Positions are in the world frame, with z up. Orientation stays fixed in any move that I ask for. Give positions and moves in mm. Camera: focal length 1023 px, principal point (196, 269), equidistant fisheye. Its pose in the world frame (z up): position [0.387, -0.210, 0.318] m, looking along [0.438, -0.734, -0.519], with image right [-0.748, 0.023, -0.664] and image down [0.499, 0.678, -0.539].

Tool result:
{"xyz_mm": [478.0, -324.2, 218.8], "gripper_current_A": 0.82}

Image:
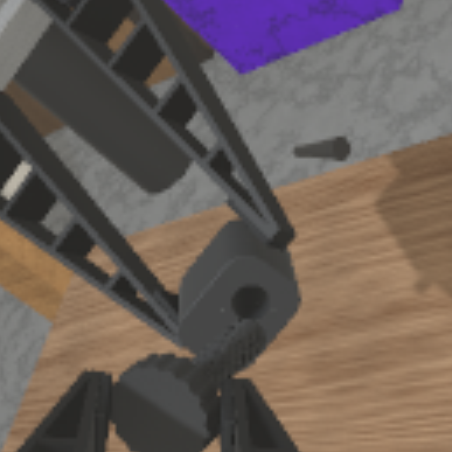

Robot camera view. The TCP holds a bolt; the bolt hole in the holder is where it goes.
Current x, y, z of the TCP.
[478.0, -324.2, 218.8]
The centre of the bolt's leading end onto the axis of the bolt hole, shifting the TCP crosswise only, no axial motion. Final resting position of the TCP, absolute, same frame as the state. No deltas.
[476.1, -324.8, 219.2]
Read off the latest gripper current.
0.82 A
